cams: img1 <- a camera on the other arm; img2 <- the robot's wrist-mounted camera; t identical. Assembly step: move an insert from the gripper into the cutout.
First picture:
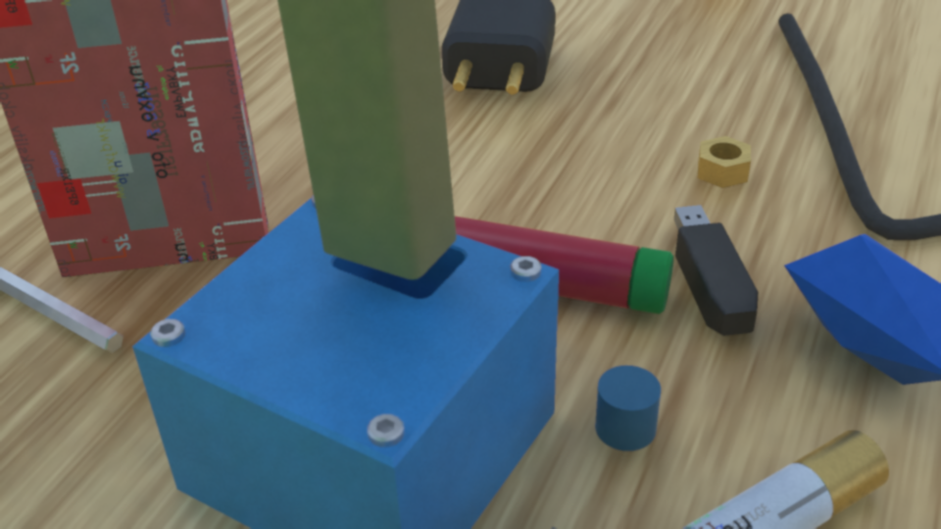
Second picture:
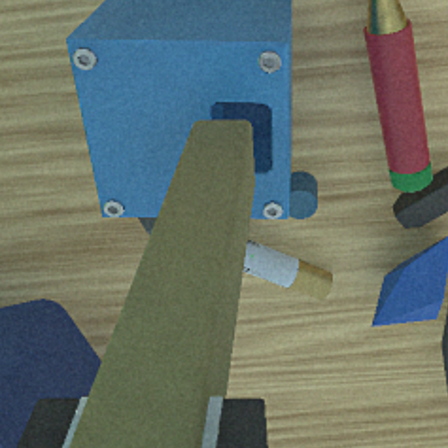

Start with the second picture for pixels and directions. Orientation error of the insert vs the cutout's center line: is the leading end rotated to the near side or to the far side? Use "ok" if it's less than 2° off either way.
Far side
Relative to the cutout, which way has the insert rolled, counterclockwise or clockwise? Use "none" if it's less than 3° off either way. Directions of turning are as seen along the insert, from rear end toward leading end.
none
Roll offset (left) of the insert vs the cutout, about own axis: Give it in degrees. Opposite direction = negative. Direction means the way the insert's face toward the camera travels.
1
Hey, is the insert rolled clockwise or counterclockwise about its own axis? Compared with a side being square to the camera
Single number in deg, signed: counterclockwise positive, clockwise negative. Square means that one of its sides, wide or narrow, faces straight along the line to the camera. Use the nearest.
16
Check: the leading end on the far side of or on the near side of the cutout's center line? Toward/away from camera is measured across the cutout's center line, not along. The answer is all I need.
Far side
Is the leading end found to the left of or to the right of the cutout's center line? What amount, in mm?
Left, 4.2 mm
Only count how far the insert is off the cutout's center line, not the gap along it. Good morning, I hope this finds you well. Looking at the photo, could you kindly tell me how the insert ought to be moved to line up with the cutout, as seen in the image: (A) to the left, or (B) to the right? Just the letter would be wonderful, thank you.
B
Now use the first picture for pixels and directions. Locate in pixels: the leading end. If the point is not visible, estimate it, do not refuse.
x=390, y=246
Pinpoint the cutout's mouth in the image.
x=398, y=258
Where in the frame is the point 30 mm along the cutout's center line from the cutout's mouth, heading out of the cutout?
x=388, y=146
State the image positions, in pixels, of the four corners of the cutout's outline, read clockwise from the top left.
x=327, y=263, x=375, y=219, x=469, y=252, x=424, y=300
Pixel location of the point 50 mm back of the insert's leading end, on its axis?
x=361, y=37
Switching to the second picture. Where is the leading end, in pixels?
x=224, y=155
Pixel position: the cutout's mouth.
x=241, y=139
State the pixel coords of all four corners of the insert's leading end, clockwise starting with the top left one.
x=195, y=121, x=249, y=121, x=252, y=186, x=202, y=187
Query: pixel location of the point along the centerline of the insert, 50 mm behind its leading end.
x=199, y=257
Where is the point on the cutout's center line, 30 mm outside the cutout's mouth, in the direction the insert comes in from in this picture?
x=231, y=194
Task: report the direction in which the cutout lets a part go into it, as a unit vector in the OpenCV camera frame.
[0.00, -0.50, 0.87]
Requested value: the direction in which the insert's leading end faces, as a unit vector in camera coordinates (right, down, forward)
[-0.02, -0.46, 0.89]
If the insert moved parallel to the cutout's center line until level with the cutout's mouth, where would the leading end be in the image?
x=227, y=143
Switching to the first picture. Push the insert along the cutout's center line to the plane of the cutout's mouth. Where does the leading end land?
x=392, y=271
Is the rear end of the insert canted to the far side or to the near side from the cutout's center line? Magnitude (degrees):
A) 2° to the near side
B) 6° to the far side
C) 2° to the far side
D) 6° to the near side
C
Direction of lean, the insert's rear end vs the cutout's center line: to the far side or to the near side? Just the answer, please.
Far side
